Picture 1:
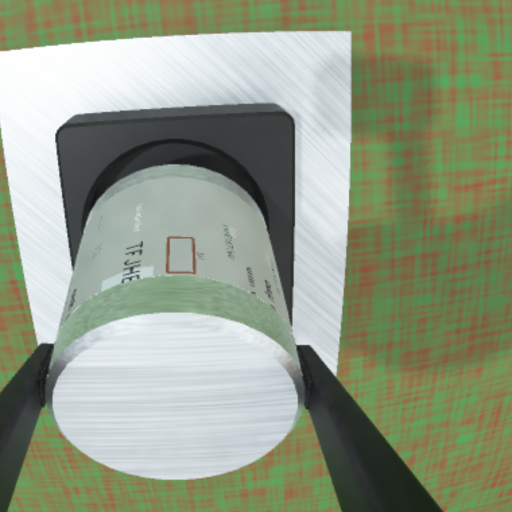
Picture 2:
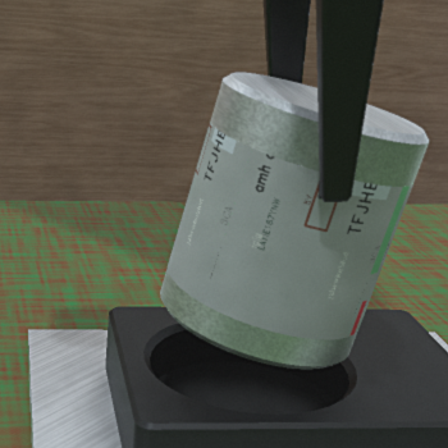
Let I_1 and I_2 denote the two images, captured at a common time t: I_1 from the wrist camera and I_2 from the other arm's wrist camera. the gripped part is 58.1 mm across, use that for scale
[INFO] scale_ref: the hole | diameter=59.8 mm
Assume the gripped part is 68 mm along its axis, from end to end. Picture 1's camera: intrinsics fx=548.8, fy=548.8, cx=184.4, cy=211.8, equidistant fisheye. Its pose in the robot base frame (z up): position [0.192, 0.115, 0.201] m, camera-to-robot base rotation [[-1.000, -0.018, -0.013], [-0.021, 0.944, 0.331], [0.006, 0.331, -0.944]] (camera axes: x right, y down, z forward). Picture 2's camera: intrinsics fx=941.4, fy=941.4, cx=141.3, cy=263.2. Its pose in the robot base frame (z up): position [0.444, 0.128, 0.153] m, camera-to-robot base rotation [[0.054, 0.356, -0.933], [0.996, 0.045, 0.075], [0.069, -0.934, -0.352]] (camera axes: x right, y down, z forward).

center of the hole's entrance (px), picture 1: [175, 231]
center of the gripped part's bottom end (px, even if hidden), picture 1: [175, 244]
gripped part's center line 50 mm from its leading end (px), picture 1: [175, 359]
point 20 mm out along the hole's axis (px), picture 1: [174, 255]
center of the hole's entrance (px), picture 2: [249, 360]
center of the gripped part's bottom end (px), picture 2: [252, 323]
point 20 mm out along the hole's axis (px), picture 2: [256, 299]
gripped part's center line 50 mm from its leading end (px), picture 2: [306, 164]
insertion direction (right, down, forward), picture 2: [-0.07, 0.93, 0.35]
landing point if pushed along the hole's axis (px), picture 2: [248, 360]
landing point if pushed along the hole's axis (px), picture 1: [176, 231]

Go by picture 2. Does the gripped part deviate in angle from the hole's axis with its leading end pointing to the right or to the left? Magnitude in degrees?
left, 11 degrees

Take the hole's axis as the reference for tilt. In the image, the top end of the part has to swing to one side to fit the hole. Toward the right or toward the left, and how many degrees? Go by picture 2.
Toward the left, 11°

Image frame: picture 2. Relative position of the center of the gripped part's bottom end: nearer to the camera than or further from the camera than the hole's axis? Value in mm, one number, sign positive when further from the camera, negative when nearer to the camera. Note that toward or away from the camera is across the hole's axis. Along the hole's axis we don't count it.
0

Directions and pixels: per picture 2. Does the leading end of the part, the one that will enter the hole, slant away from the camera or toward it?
toward

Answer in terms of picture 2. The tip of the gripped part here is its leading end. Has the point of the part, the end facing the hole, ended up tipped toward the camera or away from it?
Toward the camera

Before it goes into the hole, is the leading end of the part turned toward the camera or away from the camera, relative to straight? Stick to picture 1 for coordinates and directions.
toward

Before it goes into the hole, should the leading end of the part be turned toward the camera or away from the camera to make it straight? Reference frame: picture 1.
away
